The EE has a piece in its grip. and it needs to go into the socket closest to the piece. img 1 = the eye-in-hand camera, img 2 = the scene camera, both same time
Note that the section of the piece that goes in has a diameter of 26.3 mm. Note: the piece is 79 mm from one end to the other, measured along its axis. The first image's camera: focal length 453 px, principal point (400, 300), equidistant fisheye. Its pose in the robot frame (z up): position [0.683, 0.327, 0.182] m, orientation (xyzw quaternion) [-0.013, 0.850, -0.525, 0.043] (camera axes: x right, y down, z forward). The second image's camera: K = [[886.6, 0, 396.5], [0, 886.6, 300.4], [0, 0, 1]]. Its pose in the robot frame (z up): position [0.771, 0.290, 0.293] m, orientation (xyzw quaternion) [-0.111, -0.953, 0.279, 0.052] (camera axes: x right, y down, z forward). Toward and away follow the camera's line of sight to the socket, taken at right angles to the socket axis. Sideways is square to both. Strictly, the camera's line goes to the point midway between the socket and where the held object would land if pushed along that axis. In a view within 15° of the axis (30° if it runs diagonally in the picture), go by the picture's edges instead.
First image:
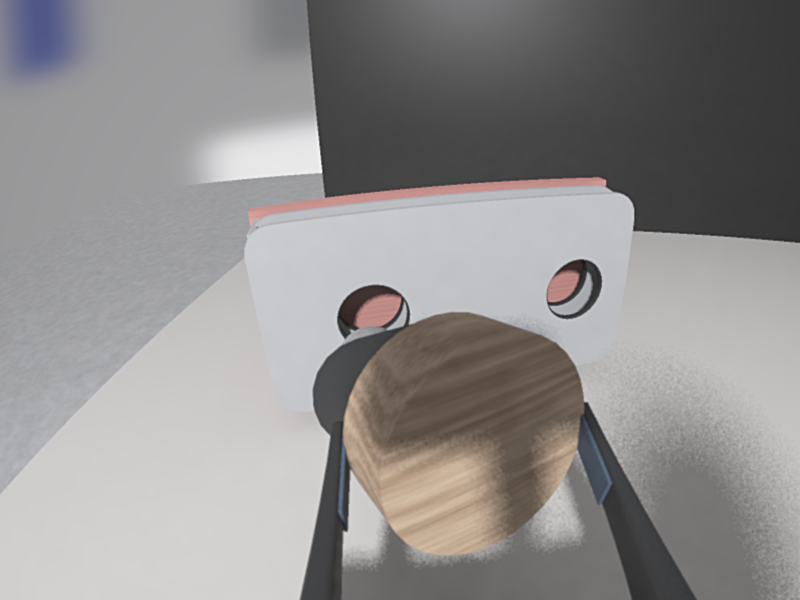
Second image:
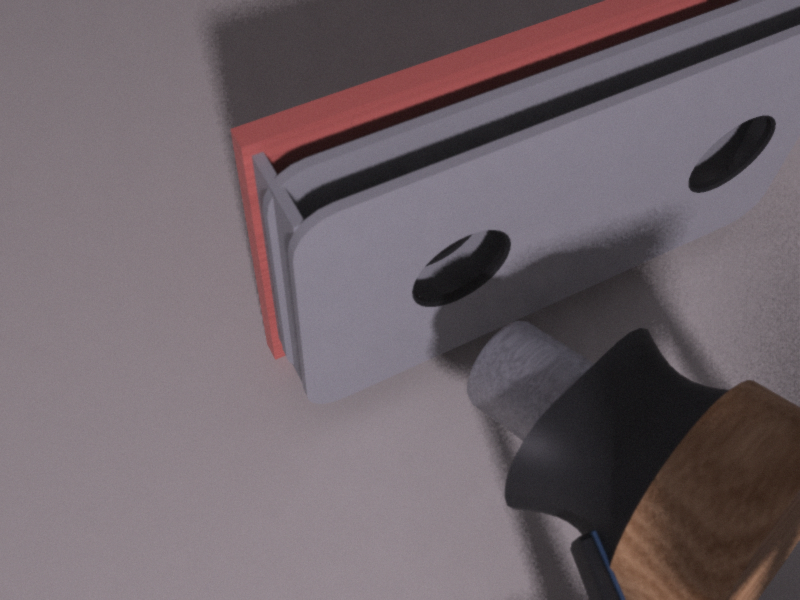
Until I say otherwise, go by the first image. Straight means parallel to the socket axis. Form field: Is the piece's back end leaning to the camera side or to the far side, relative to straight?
The back end leans 11.5° to the camera side.
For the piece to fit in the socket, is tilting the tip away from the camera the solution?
No
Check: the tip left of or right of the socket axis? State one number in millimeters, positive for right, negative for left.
-6
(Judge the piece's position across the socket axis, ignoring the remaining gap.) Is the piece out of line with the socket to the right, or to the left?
left
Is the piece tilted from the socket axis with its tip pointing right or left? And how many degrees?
left, 17.9 degrees
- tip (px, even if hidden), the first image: (368, 359)
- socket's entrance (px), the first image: (373, 318)
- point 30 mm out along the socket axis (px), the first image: (383, 355)
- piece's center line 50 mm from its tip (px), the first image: (434, 408)
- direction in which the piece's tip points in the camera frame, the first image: [-0.43, -0.17, 0.89]
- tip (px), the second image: (499, 362)
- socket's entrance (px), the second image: (462, 269)
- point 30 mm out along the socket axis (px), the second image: (518, 353)
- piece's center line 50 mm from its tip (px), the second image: (661, 471)
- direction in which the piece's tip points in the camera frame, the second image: [-0.70, -0.47, 0.54]
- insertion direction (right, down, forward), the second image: [-0.47, -0.75, 0.46]
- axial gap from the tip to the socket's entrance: 30 mm
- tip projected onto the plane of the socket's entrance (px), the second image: (443, 279)
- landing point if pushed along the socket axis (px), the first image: (360, 321)
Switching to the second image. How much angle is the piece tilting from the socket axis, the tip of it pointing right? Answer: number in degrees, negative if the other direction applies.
-20.4
